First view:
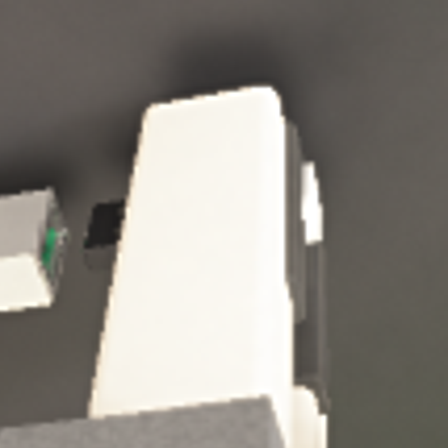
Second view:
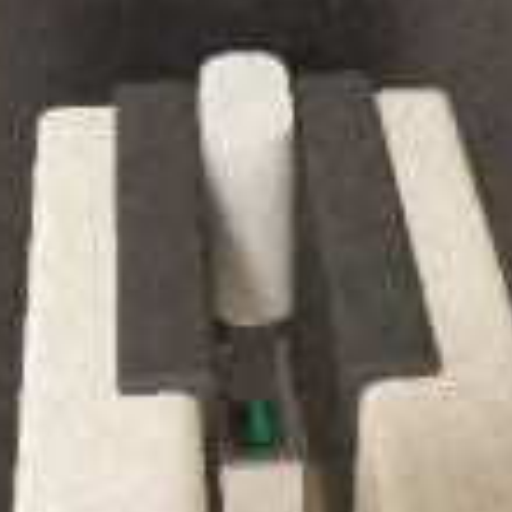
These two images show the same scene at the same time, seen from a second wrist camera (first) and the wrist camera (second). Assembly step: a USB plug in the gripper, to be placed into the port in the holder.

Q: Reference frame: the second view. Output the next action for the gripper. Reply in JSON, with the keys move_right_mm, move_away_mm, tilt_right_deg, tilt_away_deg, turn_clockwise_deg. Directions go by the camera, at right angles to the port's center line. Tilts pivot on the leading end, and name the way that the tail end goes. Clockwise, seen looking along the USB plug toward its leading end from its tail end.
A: {"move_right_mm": 0.0, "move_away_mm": -0.1, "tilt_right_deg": 0, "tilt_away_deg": 0, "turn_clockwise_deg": 0}
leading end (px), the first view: x=91, y=238
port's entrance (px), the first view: x=53, y=244
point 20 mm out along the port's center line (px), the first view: x=179, y=224
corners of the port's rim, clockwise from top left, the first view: x=55, y=208, x=64, y=233, x=51, y=281, x=41, y=256
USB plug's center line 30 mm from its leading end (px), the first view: x=285, y=206
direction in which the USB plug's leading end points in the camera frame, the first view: [-0.98, 0.16, 0.13]
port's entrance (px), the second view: x=249, y=400
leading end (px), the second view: x=249, y=358
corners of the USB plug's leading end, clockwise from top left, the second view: x=224, y=317, x=266, y=314, x=276, y=402, x=232, y=405
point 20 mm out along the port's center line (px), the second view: x=248, y=262
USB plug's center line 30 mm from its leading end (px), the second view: x=246, y=133
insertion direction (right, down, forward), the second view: [0.01, 0.84, 0.54]
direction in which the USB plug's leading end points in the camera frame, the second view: [0.02, 0.84, 0.54]
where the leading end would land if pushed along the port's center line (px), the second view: x=250, y=399
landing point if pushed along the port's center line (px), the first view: x=53, y=244
